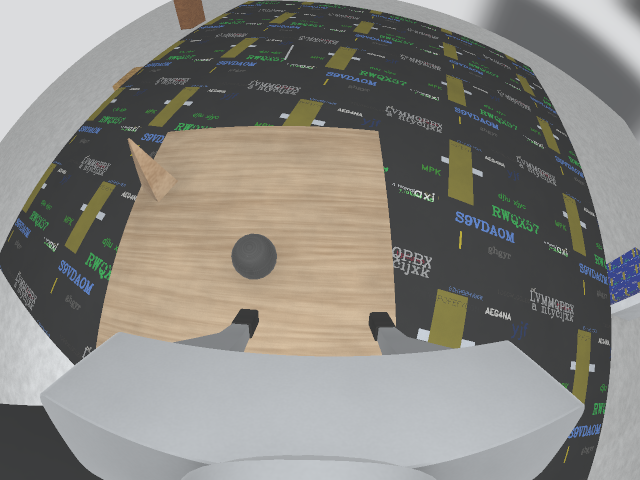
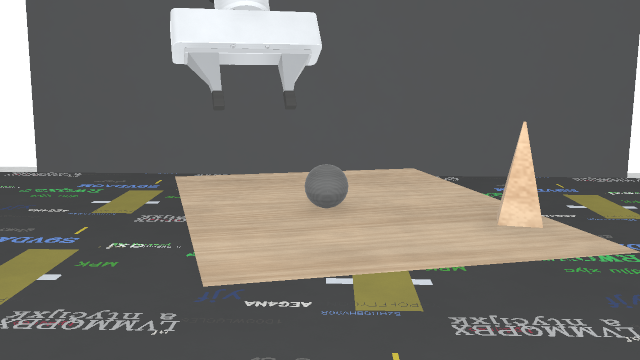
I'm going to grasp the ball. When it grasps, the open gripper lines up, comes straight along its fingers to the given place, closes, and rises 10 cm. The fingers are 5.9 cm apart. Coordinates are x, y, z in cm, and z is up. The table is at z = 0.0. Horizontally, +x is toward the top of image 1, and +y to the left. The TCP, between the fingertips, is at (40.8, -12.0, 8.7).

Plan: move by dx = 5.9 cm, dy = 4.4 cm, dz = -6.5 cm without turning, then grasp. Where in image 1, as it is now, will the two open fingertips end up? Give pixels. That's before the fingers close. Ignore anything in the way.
(228, 258) and (296, 260)

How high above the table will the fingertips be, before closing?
2.2 cm

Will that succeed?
Yes.
